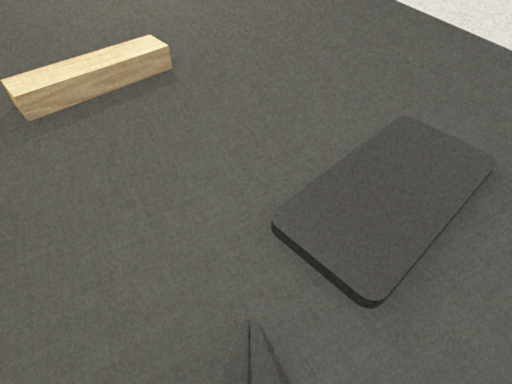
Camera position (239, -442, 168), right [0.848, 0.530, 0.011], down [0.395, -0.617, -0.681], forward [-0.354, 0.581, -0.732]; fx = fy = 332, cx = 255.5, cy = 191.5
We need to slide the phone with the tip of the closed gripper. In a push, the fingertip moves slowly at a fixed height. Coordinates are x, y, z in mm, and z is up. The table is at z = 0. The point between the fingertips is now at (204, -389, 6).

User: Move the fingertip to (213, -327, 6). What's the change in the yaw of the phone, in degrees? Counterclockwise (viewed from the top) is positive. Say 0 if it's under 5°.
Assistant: 0
